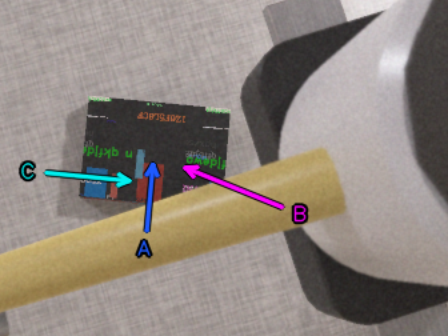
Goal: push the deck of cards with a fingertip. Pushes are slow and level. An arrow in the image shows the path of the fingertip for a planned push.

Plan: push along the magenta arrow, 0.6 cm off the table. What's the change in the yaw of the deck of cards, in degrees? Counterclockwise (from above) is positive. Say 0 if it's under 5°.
0
